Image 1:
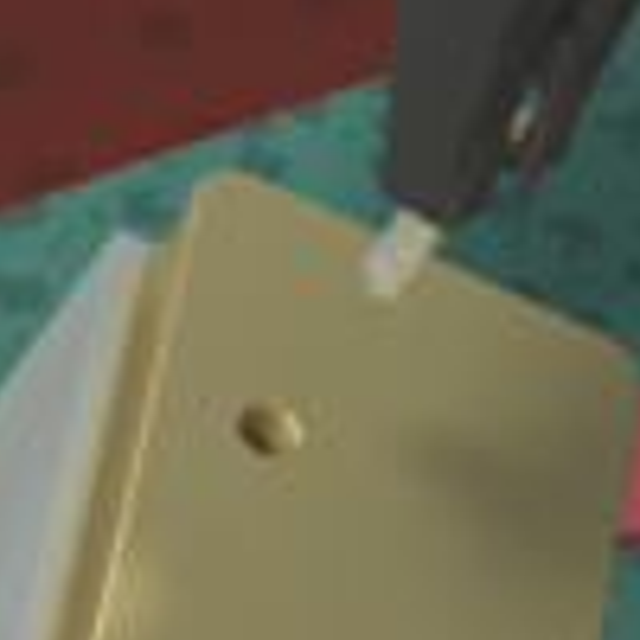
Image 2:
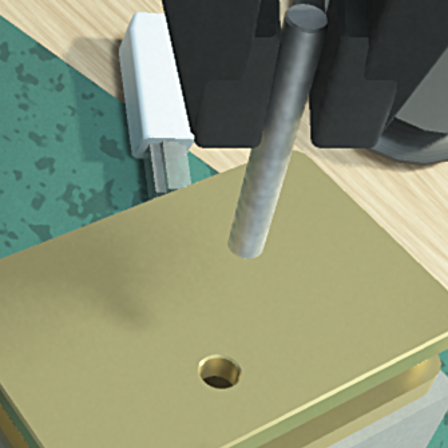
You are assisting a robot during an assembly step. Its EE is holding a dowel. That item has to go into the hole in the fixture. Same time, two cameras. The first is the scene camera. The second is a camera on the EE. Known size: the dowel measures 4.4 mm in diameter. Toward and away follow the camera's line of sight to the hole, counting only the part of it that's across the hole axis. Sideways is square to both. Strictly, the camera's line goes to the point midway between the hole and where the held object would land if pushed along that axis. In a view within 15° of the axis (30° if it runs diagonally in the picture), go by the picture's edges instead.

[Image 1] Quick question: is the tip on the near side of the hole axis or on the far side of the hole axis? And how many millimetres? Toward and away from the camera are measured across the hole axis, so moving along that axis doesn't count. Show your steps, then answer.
Image 1: tip at (383, 280), hole at (267, 428)
Image 2: tip at (244, 246), hole at (219, 371)
Let g be the gap along the axis, d the offset away from image 1's camera, and s the offset to the right in image 1
s ≈ -0.1 mm
In image 1 it looks 16.5 mm out along the axis: 0.69 g + 0.72 d = 16.5
In image 2 it looks 15.3 mm out along the axis: 0.64 g - 0.31 d + 0.7 s = 15.3
Solving: g = 24.0 mm, d = -0.1 mm
So: near side, 0.1 mm
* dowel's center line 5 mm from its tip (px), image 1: (406, 248)
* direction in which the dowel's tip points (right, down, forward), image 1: [-0.44, 0.54, 0.72]
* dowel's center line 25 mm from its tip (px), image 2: (296, 56)
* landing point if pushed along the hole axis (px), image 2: (220, 372)
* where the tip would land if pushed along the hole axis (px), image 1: (266, 428)
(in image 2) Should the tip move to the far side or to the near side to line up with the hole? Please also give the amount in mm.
far side, 0.1 mm
